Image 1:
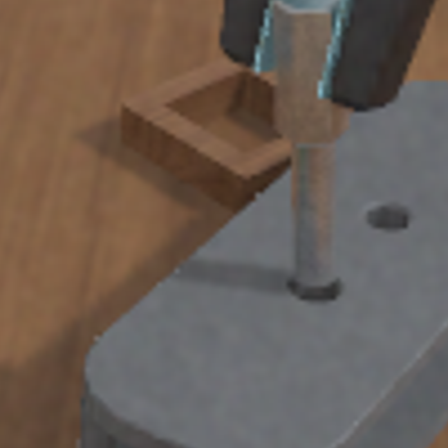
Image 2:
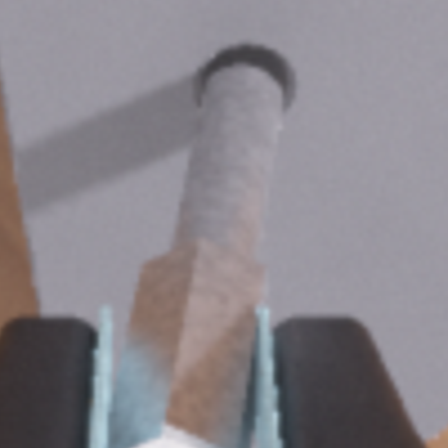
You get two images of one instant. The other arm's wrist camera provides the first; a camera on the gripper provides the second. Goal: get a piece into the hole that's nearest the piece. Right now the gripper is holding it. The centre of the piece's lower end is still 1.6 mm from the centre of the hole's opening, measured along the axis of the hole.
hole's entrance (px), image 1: (315, 286)
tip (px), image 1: (315, 276)
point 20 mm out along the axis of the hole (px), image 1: (330, 163)
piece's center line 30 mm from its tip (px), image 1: (311, 78)
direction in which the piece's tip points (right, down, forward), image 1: [0.04, 0.79, 0.61]
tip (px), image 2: (243, 98)
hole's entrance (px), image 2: (244, 86)
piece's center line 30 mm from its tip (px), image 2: (193, 365)
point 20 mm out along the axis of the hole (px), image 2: (253, 254)
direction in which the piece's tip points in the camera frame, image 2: [0.13, -0.64, 0.76]
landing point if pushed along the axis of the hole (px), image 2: (242, 86)
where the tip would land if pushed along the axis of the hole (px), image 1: (314, 285)

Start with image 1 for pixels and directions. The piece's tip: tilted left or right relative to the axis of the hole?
right

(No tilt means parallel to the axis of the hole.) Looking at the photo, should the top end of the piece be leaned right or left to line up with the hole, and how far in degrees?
Right, 7°

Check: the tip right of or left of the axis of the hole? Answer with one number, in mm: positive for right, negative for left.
-0.1

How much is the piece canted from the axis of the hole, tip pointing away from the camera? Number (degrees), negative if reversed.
-4
